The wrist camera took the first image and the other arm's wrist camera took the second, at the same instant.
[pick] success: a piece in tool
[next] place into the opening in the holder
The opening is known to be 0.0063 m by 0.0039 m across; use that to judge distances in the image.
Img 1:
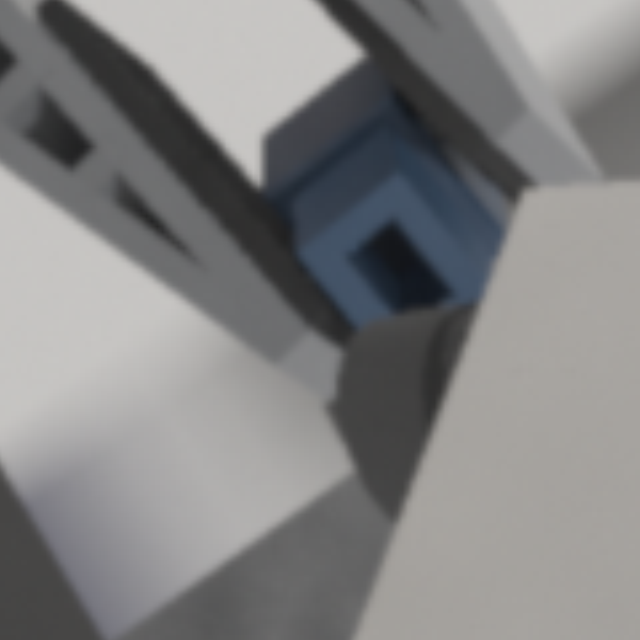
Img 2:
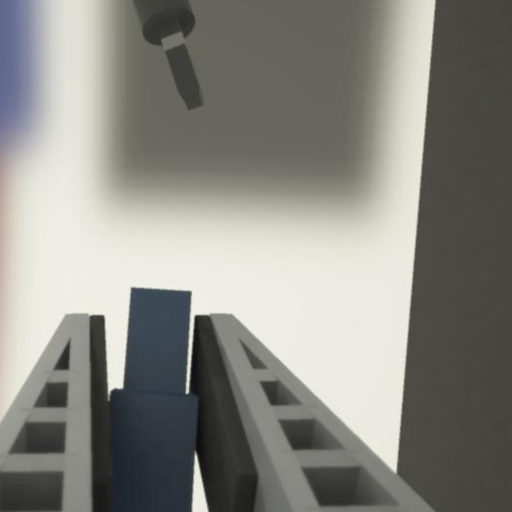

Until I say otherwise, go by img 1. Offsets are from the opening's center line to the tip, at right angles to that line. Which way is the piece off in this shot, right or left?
It's off to the left.
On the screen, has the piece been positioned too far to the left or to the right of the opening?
It has been positioned too far to the left.
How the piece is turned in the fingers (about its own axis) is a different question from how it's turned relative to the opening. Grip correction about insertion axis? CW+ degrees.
+16°
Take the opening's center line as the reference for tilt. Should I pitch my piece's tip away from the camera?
No.
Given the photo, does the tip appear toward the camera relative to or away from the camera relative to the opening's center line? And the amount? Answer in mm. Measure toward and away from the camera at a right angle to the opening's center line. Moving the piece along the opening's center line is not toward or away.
Away, 0.1 mm
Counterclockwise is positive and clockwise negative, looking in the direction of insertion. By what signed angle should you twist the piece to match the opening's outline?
+11°
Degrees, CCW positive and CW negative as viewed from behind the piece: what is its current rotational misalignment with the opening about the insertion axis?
-11°
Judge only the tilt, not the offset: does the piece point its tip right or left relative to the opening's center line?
Left
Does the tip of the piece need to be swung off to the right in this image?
Yes.
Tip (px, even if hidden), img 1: (364, 435)
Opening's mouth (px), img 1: (399, 276)
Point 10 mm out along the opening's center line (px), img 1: (407, 321)
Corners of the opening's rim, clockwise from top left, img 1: (344, 257), (393, 219), (453, 294), (405, 333)
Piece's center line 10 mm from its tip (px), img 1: (412, 433)
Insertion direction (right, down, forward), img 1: [-0.12, -0.05, 0.99]
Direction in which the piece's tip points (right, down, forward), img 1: [-0.32, 0.26, 0.91]
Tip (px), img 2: (194, 103)
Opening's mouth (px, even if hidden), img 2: (161, 297)
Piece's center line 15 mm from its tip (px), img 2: (164, 12)
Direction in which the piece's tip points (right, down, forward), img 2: [0.29, 0.95, -0.15]
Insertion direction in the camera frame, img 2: [-0.07, 0.96, -0.25]
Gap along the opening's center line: 29.1 mm
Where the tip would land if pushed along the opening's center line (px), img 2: (182, 296)
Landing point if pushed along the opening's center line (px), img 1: (347, 286)
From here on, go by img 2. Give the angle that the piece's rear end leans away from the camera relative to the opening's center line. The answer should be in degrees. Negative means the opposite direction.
-7
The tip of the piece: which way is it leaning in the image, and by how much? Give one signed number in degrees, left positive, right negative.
-21°
